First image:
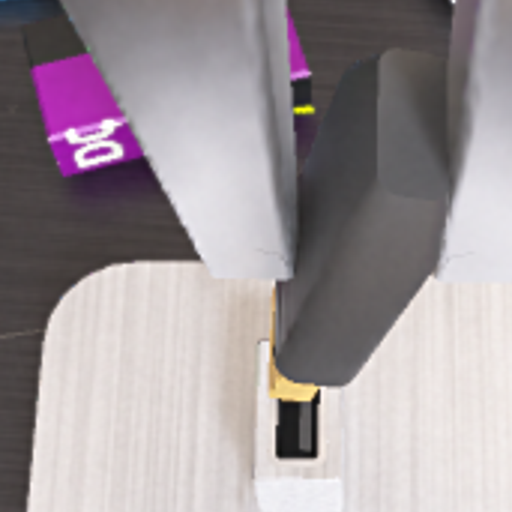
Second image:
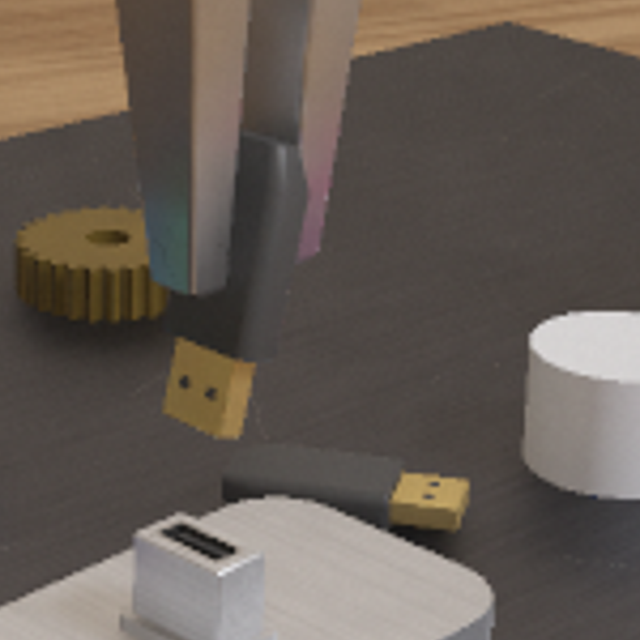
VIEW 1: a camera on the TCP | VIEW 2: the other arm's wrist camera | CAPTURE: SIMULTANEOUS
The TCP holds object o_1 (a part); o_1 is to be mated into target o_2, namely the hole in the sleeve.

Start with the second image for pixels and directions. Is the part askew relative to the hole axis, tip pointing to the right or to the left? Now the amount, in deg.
11° left
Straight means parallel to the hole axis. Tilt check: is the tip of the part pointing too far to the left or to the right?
left
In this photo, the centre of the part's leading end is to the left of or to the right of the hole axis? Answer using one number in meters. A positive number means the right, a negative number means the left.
0.000
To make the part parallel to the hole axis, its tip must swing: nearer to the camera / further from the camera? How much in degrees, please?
10° further
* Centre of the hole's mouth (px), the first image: (298, 408)
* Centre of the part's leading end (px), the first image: (290, 345)
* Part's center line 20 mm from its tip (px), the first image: (338, 260)
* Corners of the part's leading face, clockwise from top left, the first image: (271, 289), (313, 295), (310, 403), (266, 398)
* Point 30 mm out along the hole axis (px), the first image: (285, 297)
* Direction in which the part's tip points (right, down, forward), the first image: [-0.25, 0.29, 0.92]
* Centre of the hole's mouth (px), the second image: (198, 541)
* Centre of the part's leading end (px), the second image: (200, 425)
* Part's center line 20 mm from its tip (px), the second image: (228, 291)
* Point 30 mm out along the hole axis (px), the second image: (201, 352)
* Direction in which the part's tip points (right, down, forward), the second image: [-0.20, 0.97, 0.16]
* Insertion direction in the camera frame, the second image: [-0.02, 0.94, 0.34]
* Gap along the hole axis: 0.019 m
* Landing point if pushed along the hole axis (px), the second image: (199, 541)
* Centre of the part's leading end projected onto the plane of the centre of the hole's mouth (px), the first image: (298, 409)
